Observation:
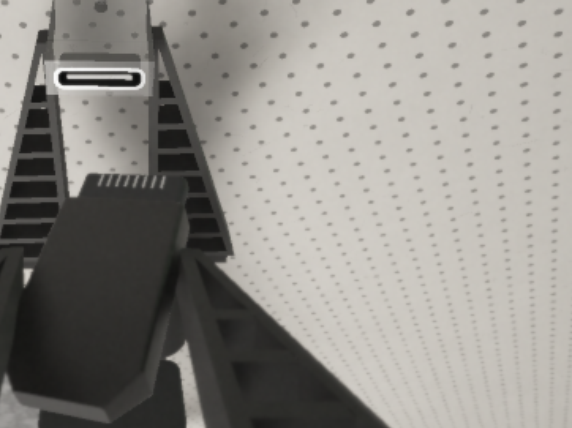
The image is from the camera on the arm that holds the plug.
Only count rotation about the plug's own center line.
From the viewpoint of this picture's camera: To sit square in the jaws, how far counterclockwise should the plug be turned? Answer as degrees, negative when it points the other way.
-15
